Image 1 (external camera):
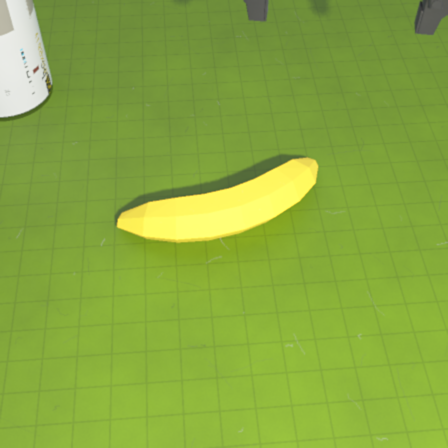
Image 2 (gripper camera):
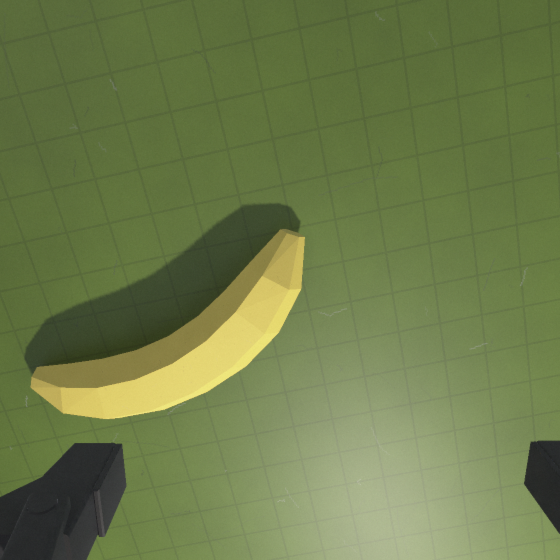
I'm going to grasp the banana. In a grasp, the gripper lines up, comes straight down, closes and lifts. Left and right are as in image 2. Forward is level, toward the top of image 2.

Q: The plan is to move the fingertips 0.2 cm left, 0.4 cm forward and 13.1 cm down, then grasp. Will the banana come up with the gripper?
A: No.

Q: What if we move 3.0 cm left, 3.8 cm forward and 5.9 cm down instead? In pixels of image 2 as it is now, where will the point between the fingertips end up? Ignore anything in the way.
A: (212, 232)

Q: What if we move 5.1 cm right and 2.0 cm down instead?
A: (524, 411)

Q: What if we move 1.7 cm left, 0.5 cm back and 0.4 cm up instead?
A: (244, 496)

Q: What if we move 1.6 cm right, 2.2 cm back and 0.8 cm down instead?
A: (387, 518)
